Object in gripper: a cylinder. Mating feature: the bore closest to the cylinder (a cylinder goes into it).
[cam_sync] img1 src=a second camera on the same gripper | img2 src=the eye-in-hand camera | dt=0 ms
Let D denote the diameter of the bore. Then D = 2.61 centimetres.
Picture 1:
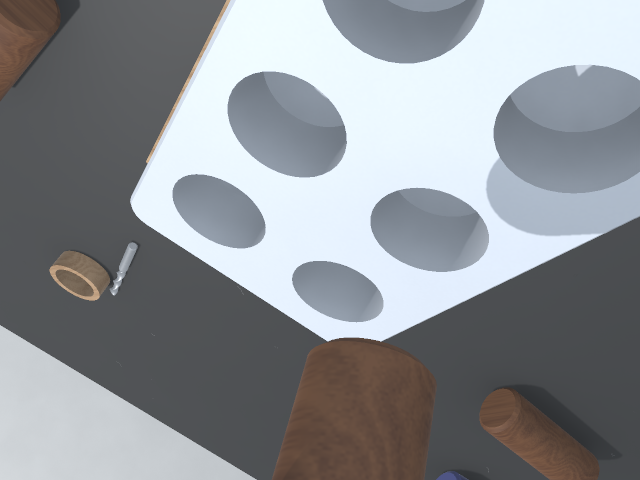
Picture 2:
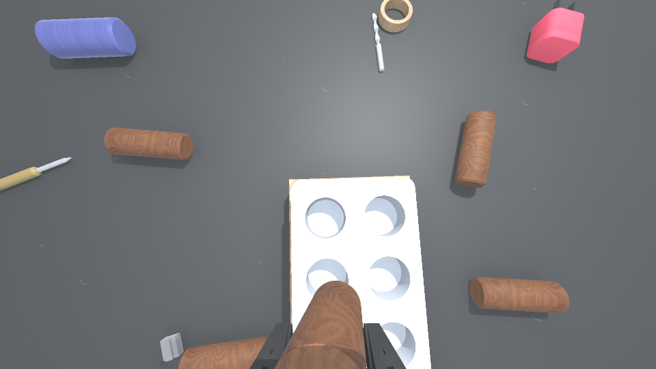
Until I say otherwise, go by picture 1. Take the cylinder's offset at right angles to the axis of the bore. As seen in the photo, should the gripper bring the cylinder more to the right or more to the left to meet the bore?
It should bring it more to the right.
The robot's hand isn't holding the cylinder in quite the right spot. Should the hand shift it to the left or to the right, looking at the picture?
It should shift it to the right.
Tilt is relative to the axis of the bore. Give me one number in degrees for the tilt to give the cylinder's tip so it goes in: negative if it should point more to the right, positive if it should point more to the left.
-5°
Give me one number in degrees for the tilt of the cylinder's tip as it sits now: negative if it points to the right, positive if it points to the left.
+5°
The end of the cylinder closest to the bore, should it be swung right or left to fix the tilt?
It should be swung right.
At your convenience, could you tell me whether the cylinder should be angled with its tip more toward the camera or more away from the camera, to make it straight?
Away
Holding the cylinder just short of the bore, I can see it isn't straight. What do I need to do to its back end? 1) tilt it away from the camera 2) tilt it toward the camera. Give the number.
2
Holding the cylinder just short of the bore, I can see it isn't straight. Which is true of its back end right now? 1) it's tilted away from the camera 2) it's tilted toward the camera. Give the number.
1
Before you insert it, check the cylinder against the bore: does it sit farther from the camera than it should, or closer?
Closer
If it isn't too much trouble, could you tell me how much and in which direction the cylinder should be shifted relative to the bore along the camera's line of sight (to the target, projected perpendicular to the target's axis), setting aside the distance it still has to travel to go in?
4.2 mm away from the camera
